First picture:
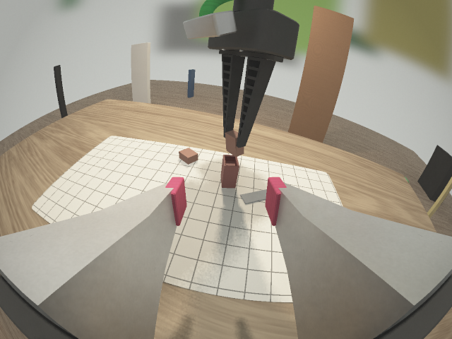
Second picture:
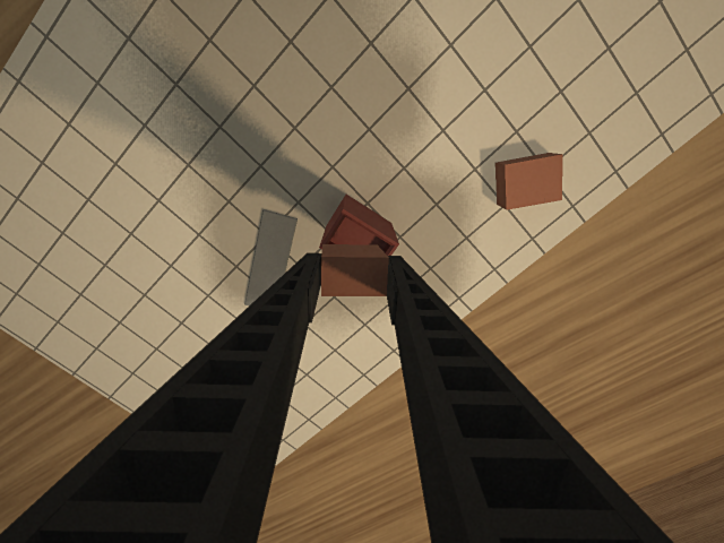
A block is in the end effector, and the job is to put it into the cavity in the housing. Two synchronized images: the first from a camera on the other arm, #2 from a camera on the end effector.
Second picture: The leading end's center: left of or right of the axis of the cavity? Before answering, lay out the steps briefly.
Leading end at [349, 261], cavity at [359, 246]
Gap along the axis ≈ 16.5 mm
Pushed straight in, it lands at [350, 249]
Its miss has a component of 8.5 px left
Scale that way ≈ 2.05 px/mm
Offset = 8.5 / 2.05 = 4.1 mm
Answer: left
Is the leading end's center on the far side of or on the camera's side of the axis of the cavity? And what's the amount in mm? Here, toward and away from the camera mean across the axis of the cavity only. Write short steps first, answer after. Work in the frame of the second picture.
The second picture: leading end at [349, 261], cavity at [359, 246]
The first picture: leading end at [234, 152], cavity at [230, 160]
Let g be the gap along the axis, d the offset away from the second picture's camera, and s the offset to the right in the second picture
s ≈ -4.1 mm
In the second picture it looks 6.6 mm out along the axis: 0.3 g + 0.95 d + 0.04 s = 6.6
In the first picture it looks 12.9 mm out along the axis: 0.84 g + 0.35 d + 0.4 s = 12.9
Solving: g = 16.5 mm, d = 1.9 mm
Answer: 1.9 mm to the far side
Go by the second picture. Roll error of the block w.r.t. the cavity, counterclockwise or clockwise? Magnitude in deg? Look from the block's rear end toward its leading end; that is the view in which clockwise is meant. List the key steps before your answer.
Across its leading end, its midline runs from [322, 260] to [376, 261]
Matched to the cavity, that would run from [326, 247] to [372, 274]
So it's rolled about 30° counterclockwise
Answer: 30 degrees counterclockwise
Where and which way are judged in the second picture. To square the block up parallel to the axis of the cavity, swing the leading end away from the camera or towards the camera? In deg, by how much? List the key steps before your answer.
If it were straight, the block would be seen about 20° from end-on
It's seen about 12° from end-on
Its rear end leans 20 - 12 = 8° towards the camera, so its leading end points away from the camera
Answer: 8 degrees towards
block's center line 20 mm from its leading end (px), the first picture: [234, 140]
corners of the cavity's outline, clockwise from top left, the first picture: [225, 155], [235, 156], [237, 165], [226, 164]
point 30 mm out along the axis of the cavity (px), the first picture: [233, 143]
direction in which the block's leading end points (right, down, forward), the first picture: [0.06, 0.80, 0.60]
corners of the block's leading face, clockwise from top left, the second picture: [322, 244], [377, 245], [376, 277], [322, 277]
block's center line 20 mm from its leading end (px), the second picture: [353, 270]
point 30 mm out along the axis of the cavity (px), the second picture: [359, 267]
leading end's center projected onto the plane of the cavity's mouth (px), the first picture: [233, 161]
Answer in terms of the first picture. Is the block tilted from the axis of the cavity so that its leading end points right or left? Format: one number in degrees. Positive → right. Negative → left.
9
